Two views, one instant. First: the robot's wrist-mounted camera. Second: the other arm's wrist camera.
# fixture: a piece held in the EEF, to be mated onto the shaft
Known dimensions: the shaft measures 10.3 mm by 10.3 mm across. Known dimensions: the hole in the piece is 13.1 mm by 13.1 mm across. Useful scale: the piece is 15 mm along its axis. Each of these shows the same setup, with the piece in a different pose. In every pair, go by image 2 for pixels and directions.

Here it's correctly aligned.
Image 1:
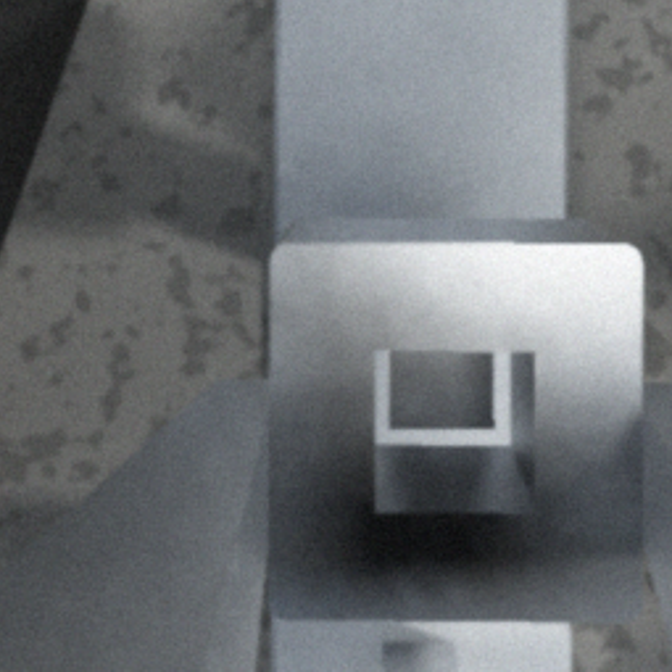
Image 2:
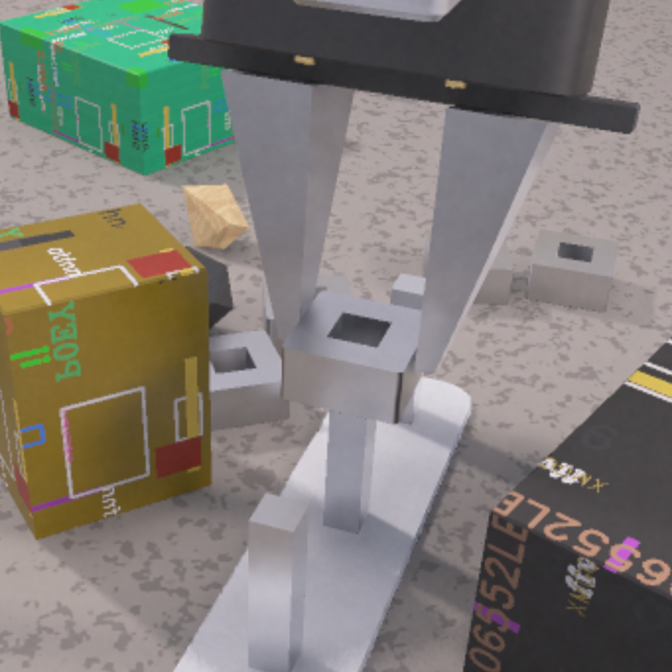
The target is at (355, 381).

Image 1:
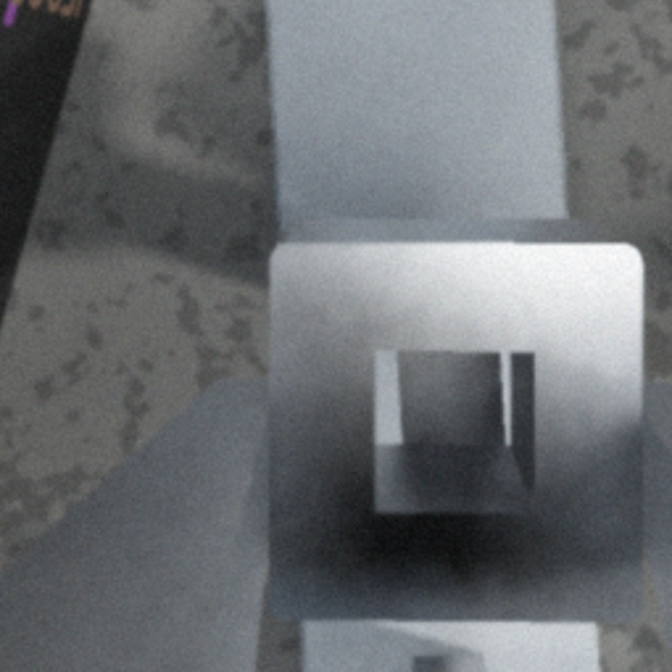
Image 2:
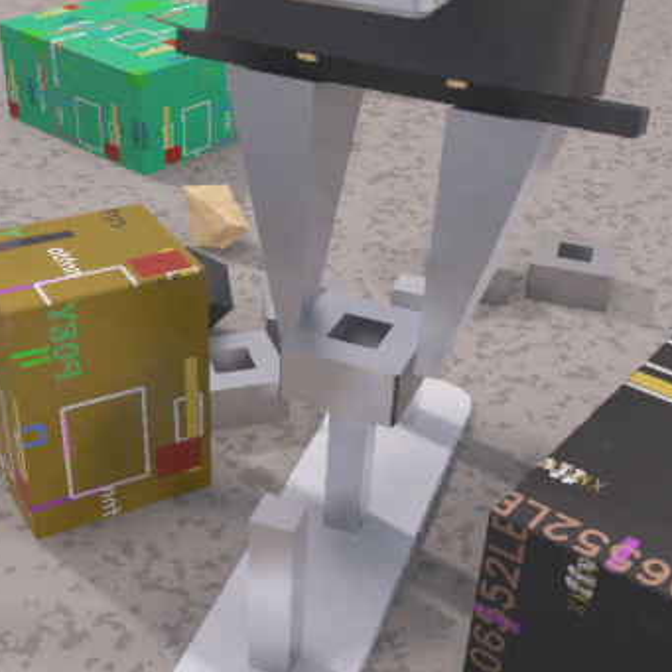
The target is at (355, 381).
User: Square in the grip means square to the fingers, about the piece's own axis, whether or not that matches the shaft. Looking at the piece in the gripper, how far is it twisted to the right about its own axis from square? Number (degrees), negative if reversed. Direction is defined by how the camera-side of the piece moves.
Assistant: 0

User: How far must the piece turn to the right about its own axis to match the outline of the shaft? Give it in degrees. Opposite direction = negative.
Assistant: 4

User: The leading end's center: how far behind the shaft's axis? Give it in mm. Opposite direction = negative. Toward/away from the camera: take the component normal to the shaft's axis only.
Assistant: -3

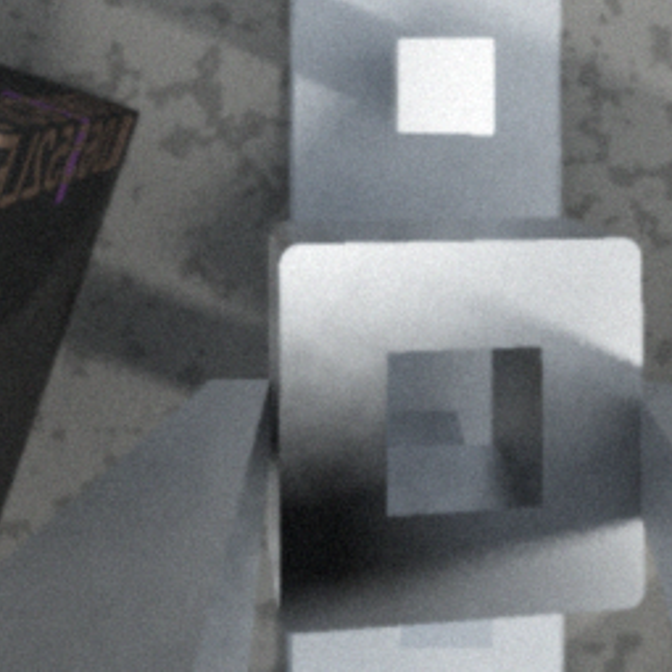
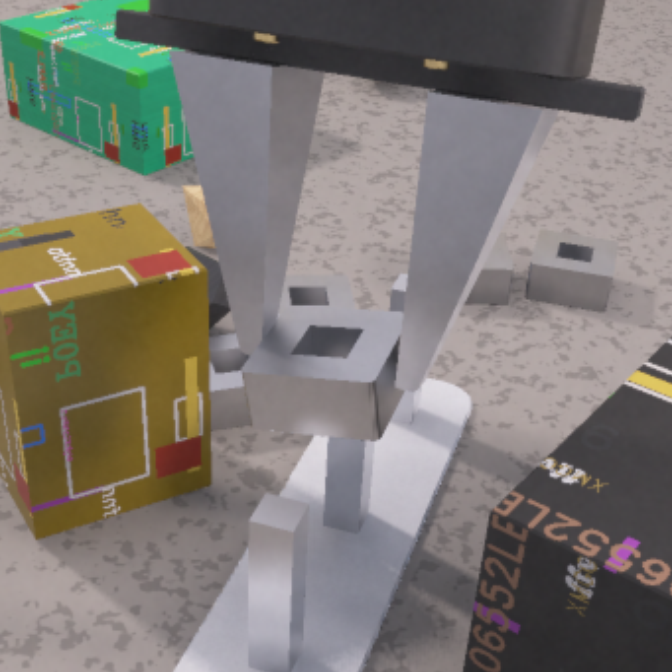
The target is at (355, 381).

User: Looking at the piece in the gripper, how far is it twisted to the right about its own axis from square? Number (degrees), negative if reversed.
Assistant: 0

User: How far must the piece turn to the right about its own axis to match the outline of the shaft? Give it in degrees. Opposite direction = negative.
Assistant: 0

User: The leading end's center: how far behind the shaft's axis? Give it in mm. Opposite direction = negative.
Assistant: -28

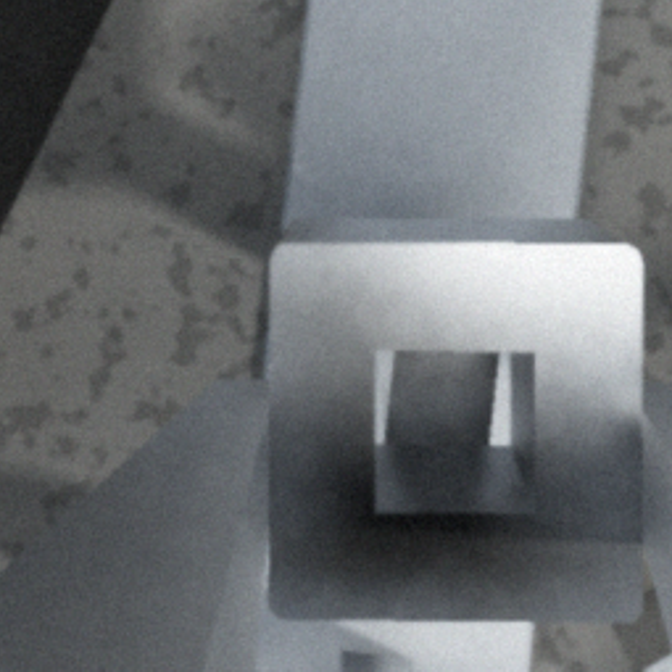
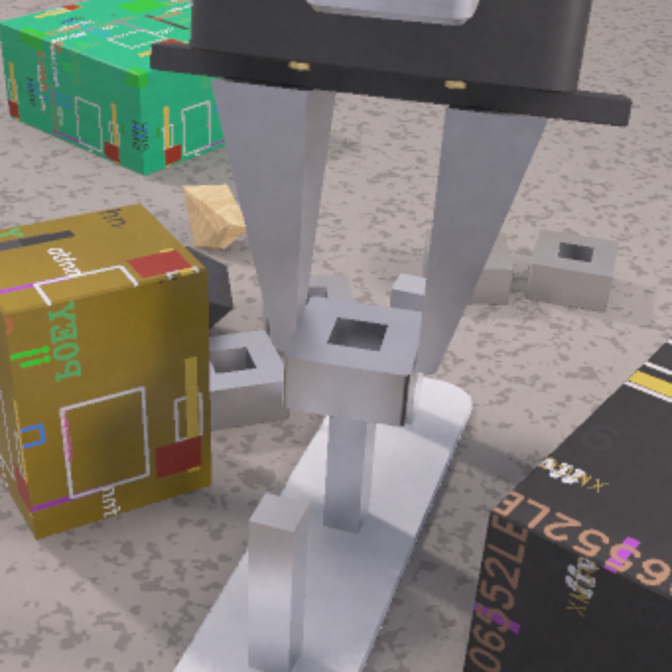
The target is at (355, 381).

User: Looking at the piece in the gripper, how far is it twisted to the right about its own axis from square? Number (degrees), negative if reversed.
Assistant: 0

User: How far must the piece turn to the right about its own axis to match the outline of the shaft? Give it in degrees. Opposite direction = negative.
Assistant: -6

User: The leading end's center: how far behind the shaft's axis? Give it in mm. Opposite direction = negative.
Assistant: -2

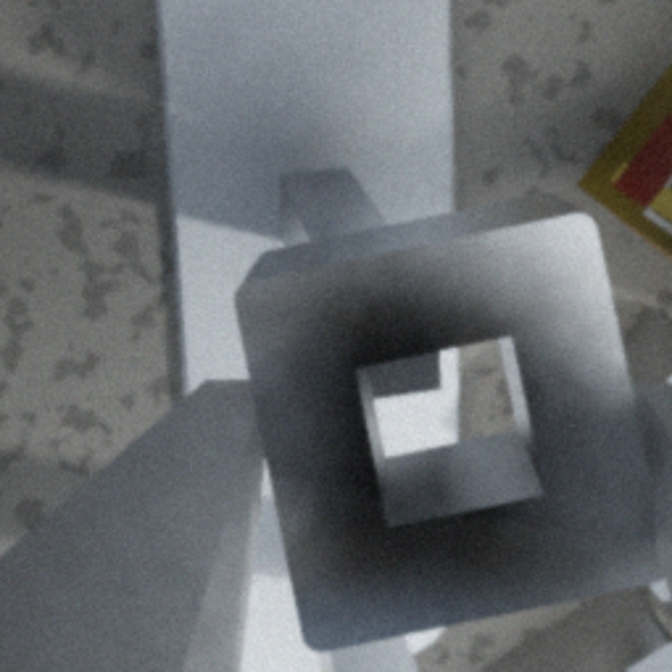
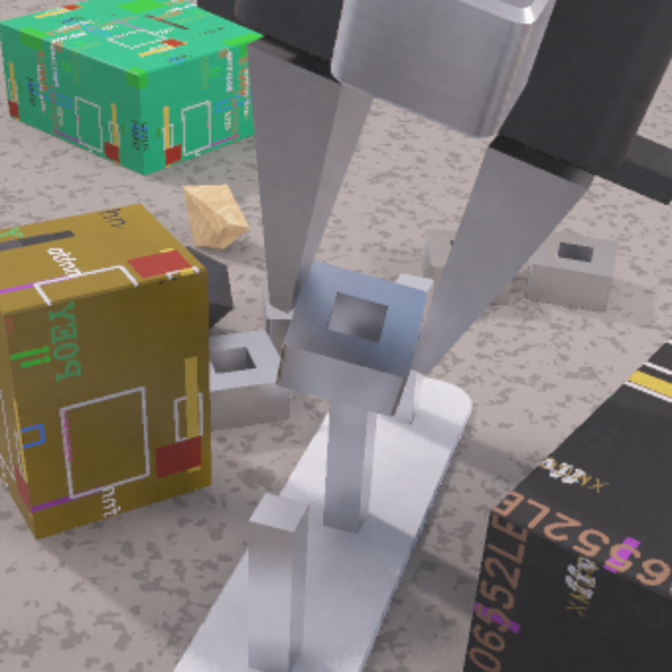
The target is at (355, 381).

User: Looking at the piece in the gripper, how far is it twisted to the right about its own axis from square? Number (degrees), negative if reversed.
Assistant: 12

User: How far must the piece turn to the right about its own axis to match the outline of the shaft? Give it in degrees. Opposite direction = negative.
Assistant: -9

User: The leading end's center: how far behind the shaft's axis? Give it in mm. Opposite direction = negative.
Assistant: 1

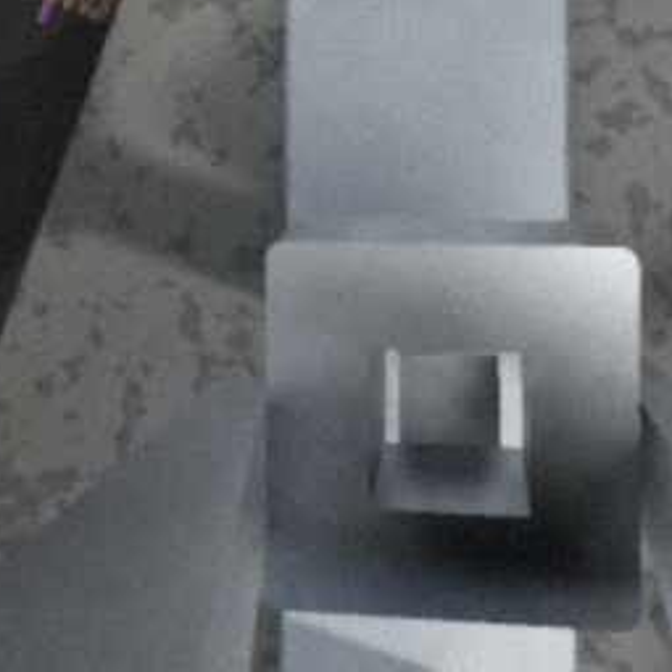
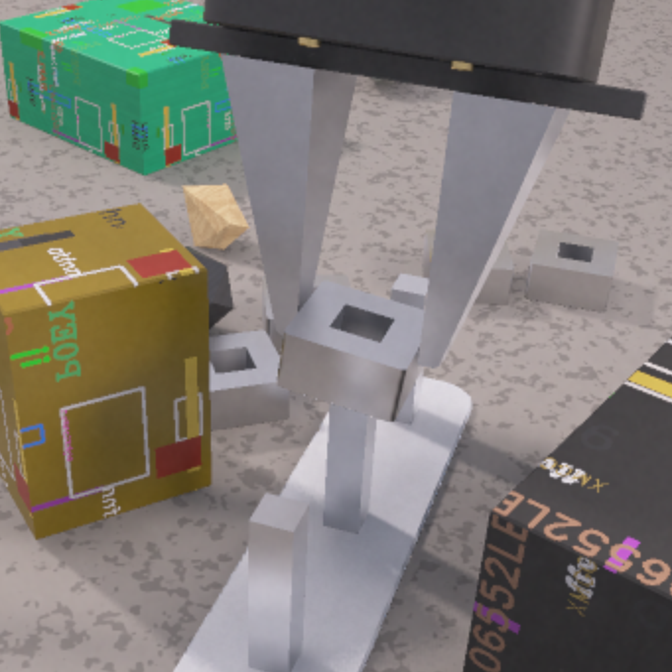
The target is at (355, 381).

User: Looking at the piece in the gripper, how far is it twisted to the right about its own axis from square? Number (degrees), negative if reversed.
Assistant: 0

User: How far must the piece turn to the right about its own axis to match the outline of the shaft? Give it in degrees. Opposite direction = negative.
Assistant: 0

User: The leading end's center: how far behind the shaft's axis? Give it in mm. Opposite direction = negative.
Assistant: -4
